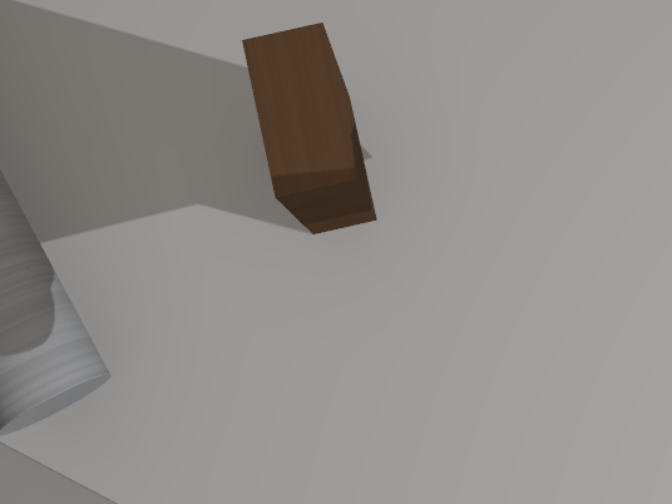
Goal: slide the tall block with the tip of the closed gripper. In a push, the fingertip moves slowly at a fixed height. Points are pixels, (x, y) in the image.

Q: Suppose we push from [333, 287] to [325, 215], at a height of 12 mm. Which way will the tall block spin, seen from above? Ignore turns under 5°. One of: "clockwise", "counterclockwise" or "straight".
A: straight
